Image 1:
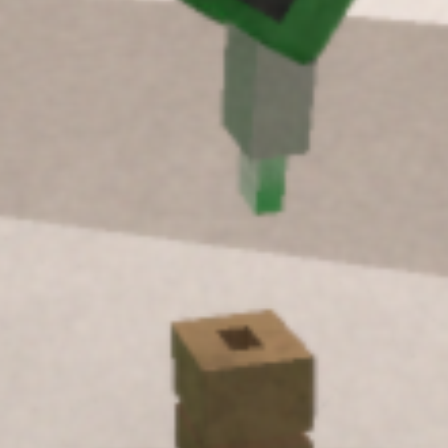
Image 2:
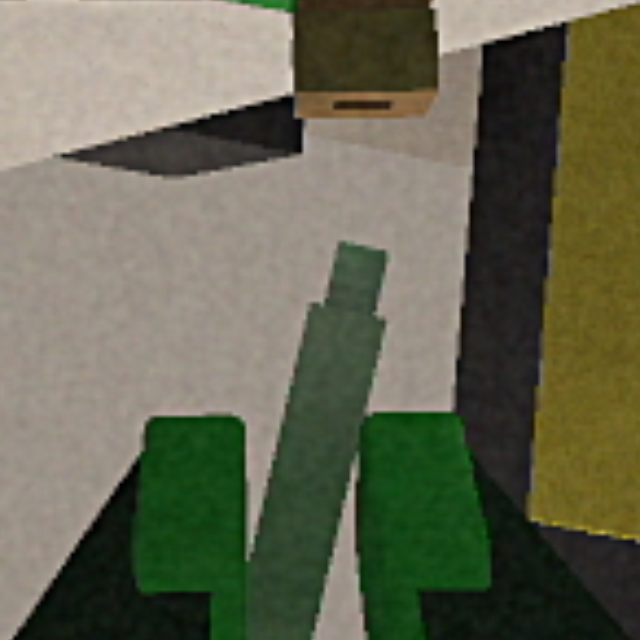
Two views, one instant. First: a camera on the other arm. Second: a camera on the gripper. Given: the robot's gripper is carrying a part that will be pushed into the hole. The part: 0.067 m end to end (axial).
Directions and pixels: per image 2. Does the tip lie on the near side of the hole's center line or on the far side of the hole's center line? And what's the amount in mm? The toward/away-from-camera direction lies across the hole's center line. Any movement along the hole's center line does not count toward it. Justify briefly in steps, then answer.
Image 2: tip at (364, 248), hole at (363, 105)
Image 1: tip at (259, 201), hole at (239, 338)
Let g be the gap along the axis, d the offset away from image 2's camera, and s the offset to the right in image 2
s ≈ -0.2 mm
In image 2 it looks 11.9 mm out along the axis: 0.97 g + 0.23 d = 11.9
In image 1 it looks 1.8 mm across the axis (right is positive): 0.94 d - 0.35 s = 1.8
Solving: g = 11.8 mm, d = 1.8 mm
=> Far side, 1.8 mm
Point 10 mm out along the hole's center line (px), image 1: (237, 224)
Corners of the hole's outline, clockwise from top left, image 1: (215, 330), (248, 326), (265, 347), (231, 351)
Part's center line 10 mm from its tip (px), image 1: (267, 86)
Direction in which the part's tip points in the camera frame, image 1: [-0.03, 0.80, 0.60]
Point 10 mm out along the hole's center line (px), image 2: (365, 224)
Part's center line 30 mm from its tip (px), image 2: (282, 596)
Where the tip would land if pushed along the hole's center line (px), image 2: (361, 110)
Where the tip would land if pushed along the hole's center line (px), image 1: (261, 335)
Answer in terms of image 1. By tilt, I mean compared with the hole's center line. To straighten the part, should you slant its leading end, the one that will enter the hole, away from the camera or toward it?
toward
